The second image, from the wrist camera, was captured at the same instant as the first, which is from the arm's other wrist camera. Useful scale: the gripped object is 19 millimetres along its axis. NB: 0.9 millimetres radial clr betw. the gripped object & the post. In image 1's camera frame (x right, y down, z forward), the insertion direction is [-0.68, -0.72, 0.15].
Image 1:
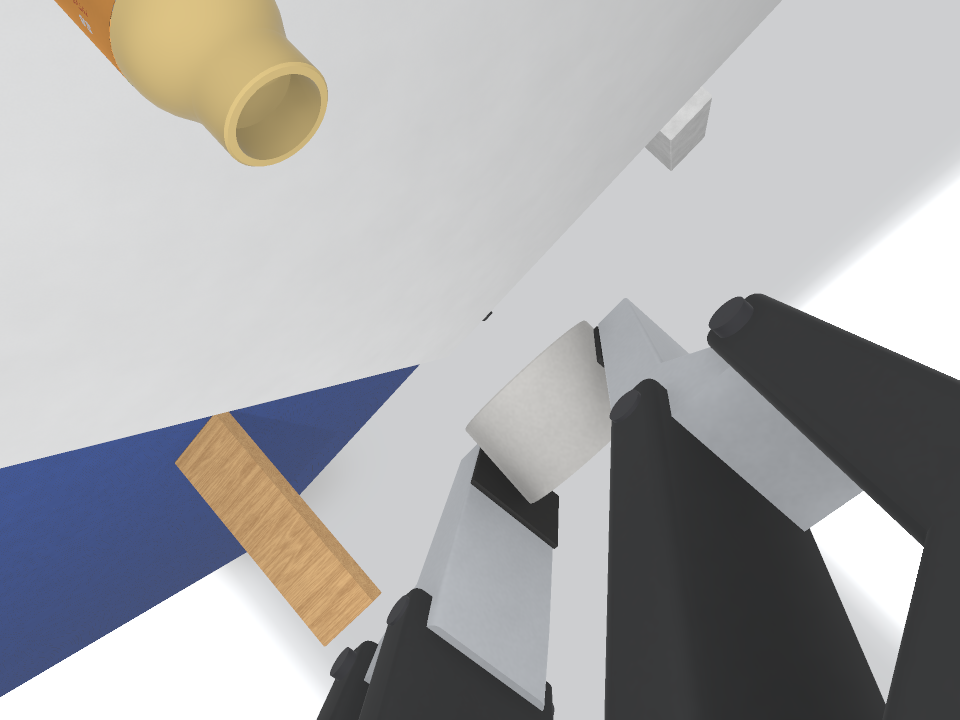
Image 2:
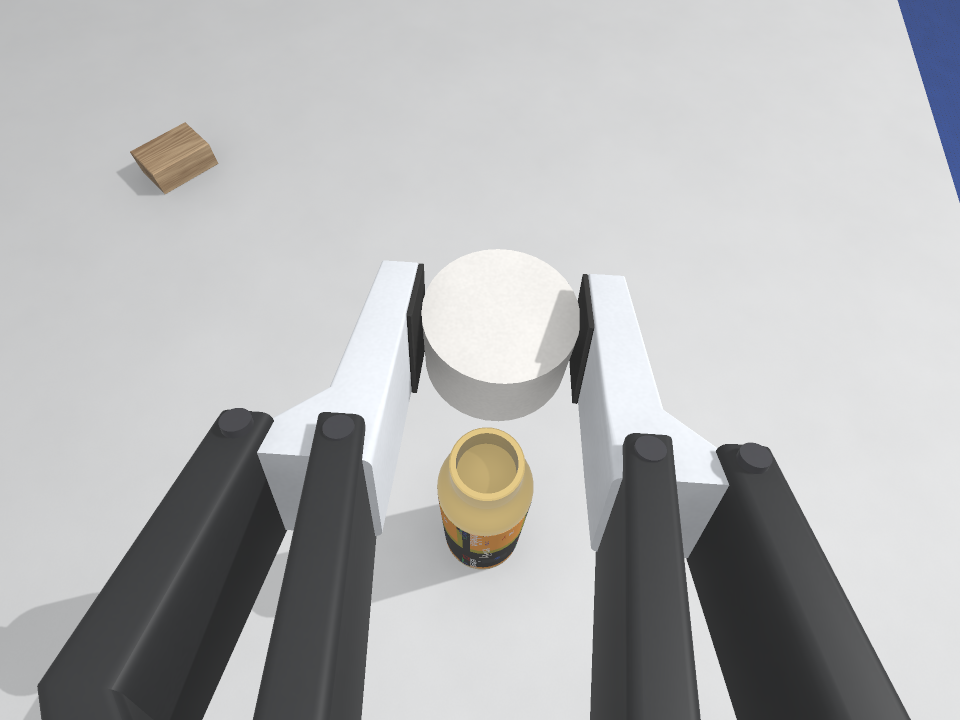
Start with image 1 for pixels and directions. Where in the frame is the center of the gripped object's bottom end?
(525, 375)
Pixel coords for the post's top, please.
(280, 119)
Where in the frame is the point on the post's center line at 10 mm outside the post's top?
(309, 148)
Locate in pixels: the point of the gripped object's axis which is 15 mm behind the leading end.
(576, 431)
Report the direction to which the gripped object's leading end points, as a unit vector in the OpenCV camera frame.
[-0.67, -0.73, 0.13]
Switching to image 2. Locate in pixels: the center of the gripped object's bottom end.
(495, 356)
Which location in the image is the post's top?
(487, 462)
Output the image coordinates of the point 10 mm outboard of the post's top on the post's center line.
(487, 453)
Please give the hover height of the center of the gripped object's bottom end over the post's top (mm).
79 mm
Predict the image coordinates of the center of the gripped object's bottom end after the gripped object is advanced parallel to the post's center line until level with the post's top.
(487, 463)
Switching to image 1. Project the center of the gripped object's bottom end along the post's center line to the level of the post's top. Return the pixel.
(279, 119)
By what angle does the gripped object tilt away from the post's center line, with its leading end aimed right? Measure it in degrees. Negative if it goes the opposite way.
1
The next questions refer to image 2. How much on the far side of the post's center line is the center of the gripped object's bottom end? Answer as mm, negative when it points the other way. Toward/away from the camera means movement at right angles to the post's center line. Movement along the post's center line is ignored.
0
